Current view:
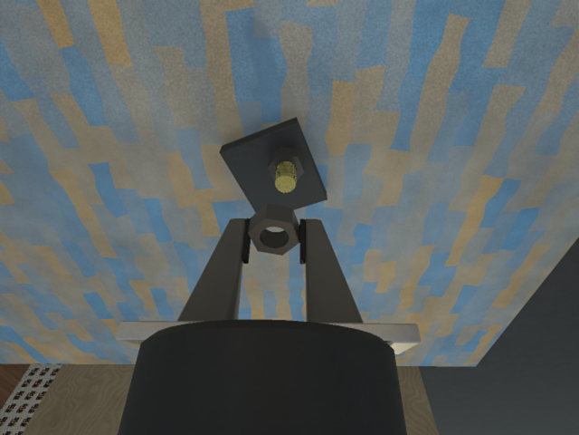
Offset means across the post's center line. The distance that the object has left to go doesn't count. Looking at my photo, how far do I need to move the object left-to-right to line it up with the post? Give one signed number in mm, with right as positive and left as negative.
+4 mm
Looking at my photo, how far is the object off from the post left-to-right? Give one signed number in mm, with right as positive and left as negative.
-4 mm
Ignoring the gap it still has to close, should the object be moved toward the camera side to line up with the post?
No
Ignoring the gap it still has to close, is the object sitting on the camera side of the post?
Yes
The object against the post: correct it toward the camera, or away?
away
